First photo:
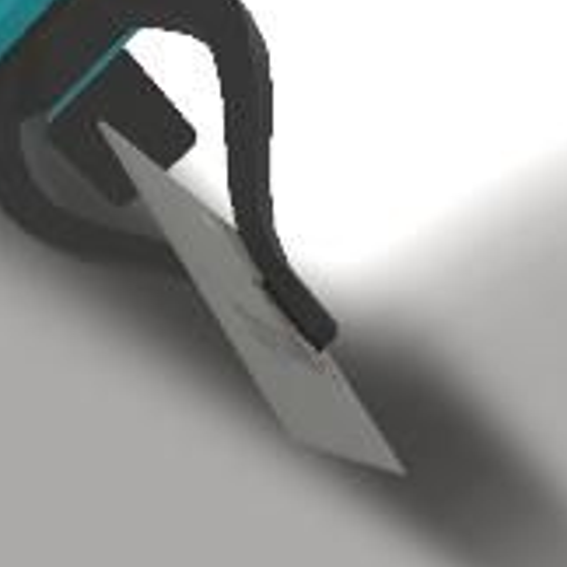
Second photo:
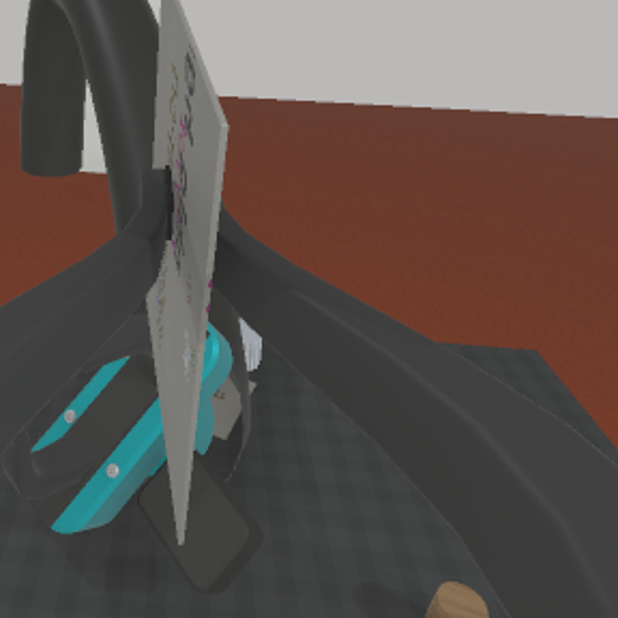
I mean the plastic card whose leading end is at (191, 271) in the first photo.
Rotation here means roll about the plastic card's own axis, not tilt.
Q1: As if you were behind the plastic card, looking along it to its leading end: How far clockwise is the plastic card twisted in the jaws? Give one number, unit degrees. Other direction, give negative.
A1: -7

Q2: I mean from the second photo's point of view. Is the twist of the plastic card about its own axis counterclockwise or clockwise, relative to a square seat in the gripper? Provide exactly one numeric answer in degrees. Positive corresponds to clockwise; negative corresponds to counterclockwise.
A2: -7

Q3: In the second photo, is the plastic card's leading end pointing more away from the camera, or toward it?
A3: Away

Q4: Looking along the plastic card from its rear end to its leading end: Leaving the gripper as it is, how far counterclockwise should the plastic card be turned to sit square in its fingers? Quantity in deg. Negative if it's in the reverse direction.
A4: -7
